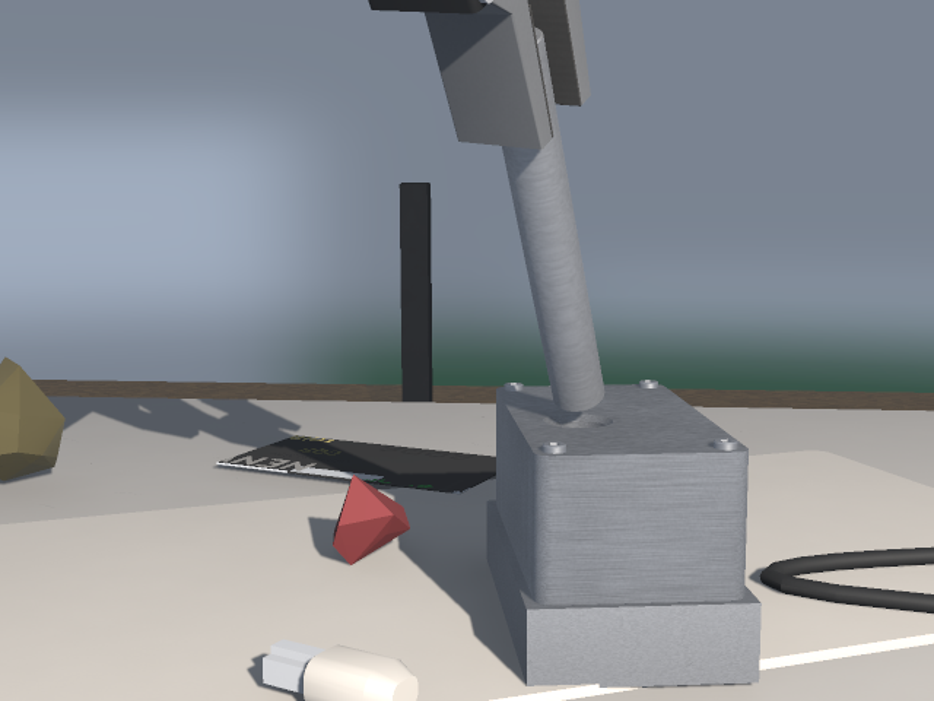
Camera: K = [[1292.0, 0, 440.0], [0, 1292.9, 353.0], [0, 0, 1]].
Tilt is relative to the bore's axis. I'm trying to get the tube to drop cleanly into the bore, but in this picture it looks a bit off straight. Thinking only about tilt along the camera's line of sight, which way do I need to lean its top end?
Away from the camera
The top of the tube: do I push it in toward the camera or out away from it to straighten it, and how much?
Out away from the camera, 29.6 degrees
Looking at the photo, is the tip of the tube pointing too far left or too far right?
It's pointing too far right.
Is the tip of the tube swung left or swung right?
It's swung right.
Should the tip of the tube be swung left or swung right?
It should be swung left.
